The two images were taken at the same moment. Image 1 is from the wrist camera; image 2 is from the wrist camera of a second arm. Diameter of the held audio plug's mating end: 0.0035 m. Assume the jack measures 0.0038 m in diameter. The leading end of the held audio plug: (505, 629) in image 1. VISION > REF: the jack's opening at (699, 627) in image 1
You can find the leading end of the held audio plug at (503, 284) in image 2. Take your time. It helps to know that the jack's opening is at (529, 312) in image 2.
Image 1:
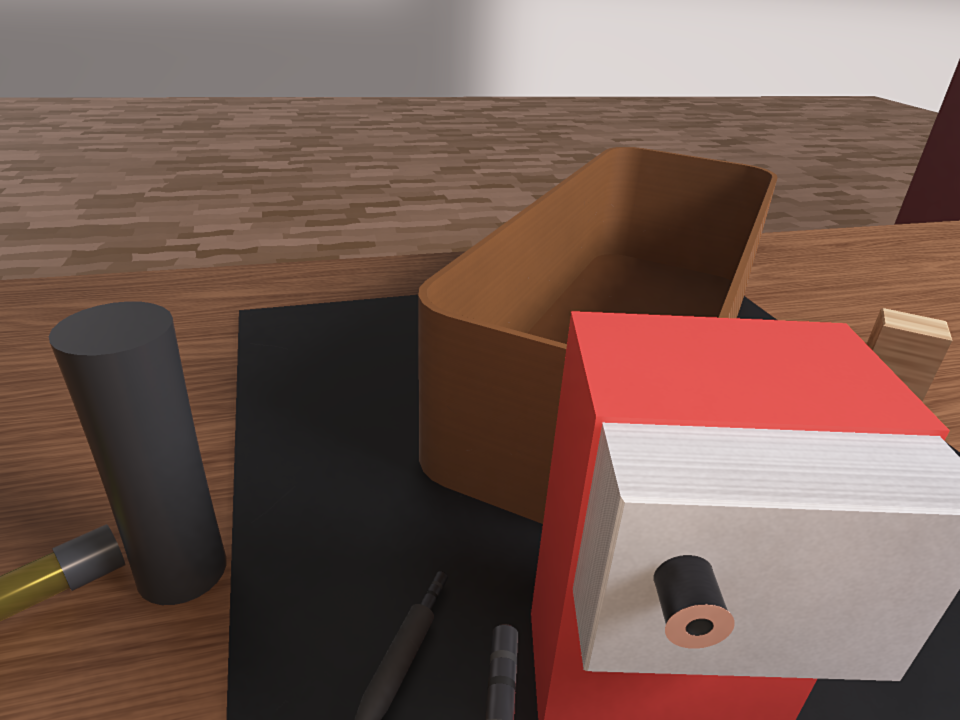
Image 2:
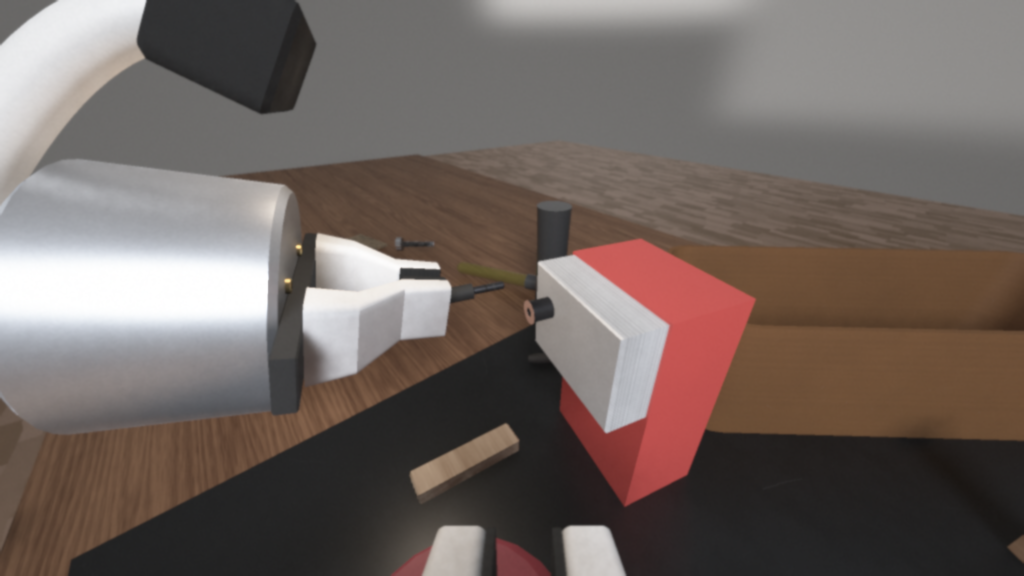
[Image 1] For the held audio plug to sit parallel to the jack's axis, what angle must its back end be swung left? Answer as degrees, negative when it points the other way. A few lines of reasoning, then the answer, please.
Tip at (505, 629)
10 mm back along its center line: (500, 701)
If it were straight, that would be at (507, 699)
The difference has a component of 7.2 px left
At about 7.95 px/mm, that's 7.2 / 7.95 = 0.9 mm
Its back end leans asin(0.9 / 10) = 5° that way, so its tip points right
Answer: -5
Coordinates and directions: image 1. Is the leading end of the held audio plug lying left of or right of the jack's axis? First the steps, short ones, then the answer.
Tip at (505, 629), jack at (699, 627)
Gap along the axis ≈ 0.3 mm
Pushed straight in, it lands at (505, 627)
Its miss has a component of 191.5 px left
Scale that way ≈ 7.33 px/mm
Offset = 191.5 / 7.33 = 26.1 mm
Answer: left
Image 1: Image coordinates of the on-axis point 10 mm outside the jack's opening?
(721, 697)
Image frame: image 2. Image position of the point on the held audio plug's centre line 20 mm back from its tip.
(459, 293)
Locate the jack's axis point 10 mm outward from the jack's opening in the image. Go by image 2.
(504, 318)
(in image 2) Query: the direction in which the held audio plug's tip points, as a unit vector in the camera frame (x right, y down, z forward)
[0.94, -0.19, 0.27]
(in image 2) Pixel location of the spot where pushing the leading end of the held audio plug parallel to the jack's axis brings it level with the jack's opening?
(504, 284)
